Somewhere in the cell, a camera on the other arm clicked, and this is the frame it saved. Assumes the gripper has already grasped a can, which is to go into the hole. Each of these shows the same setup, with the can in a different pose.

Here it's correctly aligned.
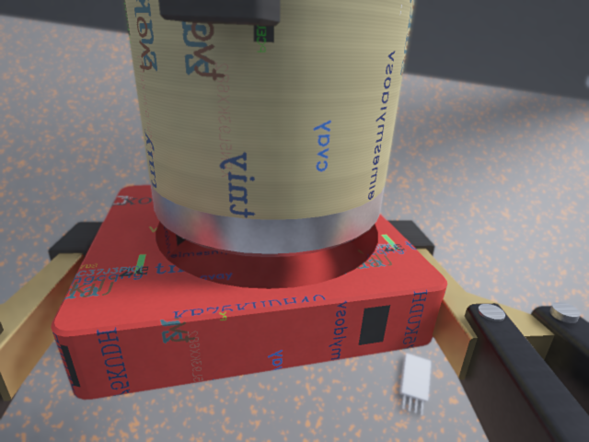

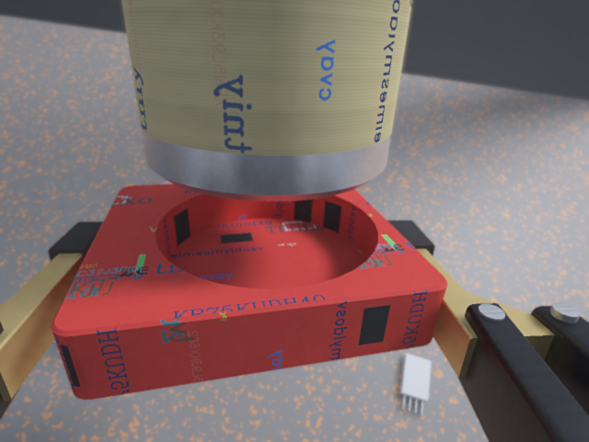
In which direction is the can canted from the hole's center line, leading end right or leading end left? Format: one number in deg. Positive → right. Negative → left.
0

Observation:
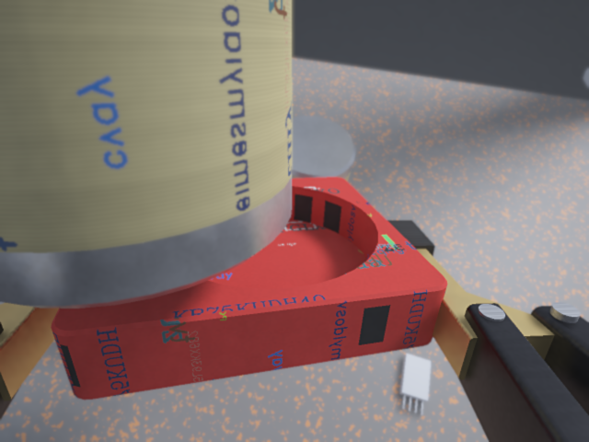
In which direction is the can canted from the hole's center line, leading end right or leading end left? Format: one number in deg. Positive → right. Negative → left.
2
